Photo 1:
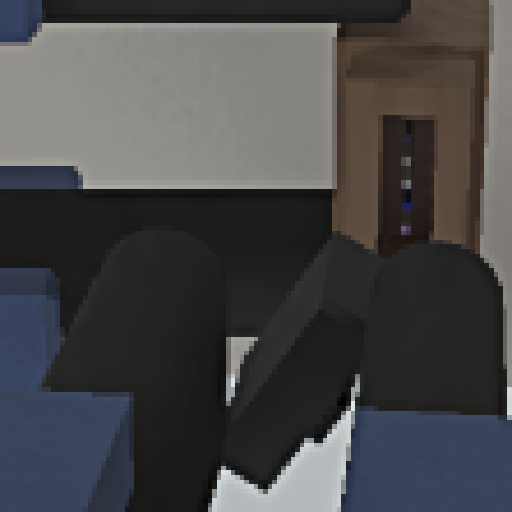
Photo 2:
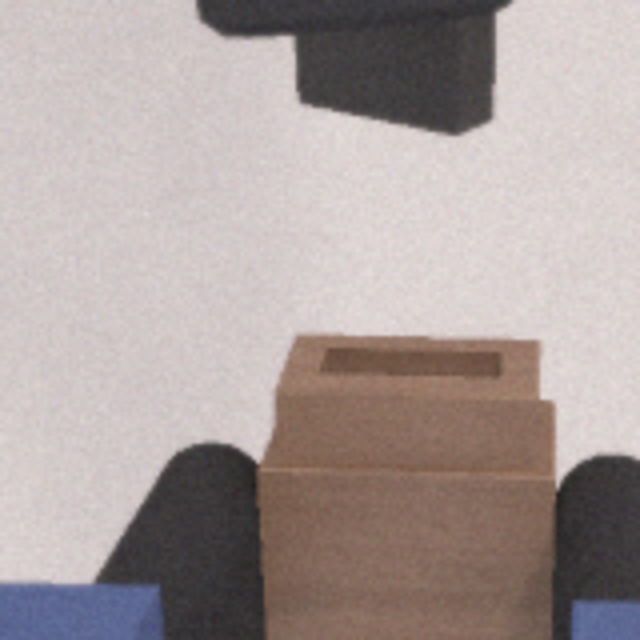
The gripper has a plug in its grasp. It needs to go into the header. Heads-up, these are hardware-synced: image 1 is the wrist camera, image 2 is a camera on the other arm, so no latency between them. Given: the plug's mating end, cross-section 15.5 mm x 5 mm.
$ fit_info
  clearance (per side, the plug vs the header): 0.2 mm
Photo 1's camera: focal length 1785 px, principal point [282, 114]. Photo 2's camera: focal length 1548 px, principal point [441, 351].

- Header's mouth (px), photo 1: [406, 191]
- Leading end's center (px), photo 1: [313, 308]
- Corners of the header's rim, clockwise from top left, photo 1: [379, 115], [436, 117], [431, 264], [376, 261]
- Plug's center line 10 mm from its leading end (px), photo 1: [299, 370]
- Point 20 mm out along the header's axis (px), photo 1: [397, 291]
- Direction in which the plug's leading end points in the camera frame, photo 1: [0.13, -0.40, 0.91]
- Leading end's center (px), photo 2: [394, 113]
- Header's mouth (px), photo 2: [411, 362]
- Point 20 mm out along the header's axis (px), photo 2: [409, 144]
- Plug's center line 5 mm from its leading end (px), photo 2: [393, 50]
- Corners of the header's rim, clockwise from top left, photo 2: [326, 348], [502, 352], [500, 377], [318, 373]
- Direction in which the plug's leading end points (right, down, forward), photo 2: [0.01, 0.90, 0.43]
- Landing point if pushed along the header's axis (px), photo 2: [399, 396]
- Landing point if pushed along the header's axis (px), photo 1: [335, 183]
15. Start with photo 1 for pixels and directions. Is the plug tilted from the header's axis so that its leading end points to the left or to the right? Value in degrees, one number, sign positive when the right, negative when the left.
1.5
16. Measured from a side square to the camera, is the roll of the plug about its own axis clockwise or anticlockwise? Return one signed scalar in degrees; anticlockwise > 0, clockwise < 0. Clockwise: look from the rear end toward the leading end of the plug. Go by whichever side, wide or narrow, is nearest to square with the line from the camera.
-20.9
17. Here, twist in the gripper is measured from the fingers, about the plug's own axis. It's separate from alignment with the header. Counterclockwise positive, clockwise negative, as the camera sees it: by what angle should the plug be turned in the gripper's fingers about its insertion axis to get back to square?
31.5°
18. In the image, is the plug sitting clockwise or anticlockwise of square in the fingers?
clockwise
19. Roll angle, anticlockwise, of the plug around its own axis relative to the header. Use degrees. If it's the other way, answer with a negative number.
-31.5
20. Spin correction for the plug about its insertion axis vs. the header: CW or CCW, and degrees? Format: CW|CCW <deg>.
CCW 31.5
